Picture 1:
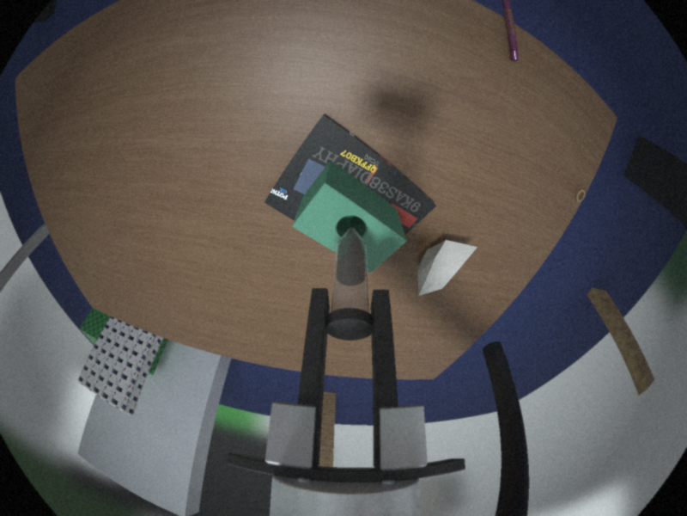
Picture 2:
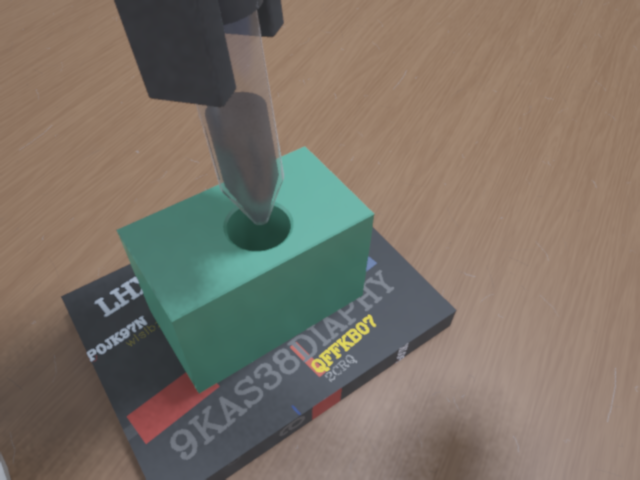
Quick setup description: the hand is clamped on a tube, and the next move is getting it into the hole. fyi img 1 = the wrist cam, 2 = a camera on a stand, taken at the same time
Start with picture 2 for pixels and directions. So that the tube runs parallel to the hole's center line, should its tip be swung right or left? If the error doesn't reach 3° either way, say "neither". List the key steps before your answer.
Tip at (260, 219)
50 mm back along its center line: (234, 104)
If it were straight, that would be at (249, 108)
The difference has a component of 14.5 px left
At about 3.35 px/mm, that's 14.5 / 3.35 = 4.3 mm
Its back end leans asin(4.3 / 50) = 5° that way, so its tip points right
So: Left
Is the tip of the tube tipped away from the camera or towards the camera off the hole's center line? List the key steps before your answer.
Tip at (260, 219)
50 mm back along its center line: (234, 104)
If it were straight, that would be at (249, 108)
The difference has a component of 5.5 px away from the camera
At about 2.02 px/mm, that's 5.5 / 2.02 = 2.7 mm
Its back end leans asin(2.7 / 50) = 3° that way, so its tip points towards the camera
So: Towards
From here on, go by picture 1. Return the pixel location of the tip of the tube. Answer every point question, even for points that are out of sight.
(351, 230)
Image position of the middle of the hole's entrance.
(351, 229)
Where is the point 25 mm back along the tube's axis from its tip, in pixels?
(351, 252)
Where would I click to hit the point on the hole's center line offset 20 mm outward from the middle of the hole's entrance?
(351, 243)
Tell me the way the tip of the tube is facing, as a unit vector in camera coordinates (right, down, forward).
[0.02, -0.71, 0.71]
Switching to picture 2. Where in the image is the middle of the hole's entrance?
(258, 224)
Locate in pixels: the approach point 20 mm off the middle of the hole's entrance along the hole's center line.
(254, 186)
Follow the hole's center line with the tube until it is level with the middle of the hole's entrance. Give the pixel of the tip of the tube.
(261, 225)
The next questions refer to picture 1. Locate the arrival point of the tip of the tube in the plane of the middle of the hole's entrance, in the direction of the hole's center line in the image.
(351, 227)
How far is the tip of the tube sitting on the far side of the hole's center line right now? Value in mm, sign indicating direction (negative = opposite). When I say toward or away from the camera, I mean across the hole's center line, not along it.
-1.3
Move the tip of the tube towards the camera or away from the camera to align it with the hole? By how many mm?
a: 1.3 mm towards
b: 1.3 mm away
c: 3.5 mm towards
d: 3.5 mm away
b
